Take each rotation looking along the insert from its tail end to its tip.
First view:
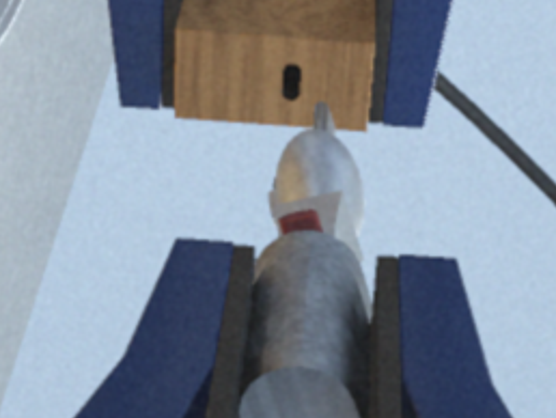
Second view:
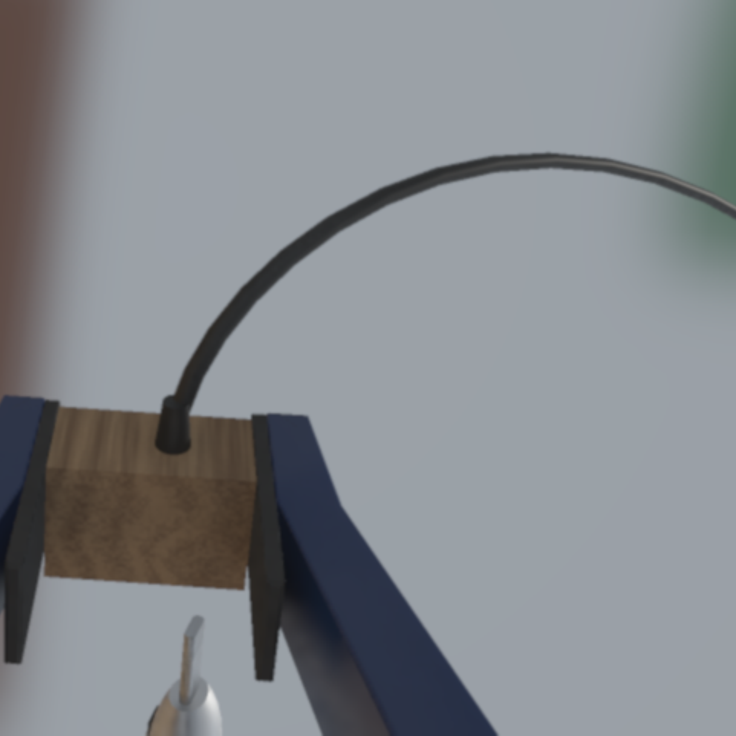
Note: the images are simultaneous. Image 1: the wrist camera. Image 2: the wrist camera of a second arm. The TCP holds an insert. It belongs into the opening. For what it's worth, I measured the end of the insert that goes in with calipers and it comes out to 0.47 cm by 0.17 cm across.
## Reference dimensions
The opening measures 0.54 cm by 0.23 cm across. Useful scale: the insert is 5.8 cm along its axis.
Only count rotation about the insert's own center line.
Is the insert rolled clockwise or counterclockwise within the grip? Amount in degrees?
Counterclockwise, 19.0 degrees

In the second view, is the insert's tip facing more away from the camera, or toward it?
Toward

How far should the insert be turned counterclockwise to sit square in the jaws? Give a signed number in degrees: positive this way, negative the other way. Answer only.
-19.0
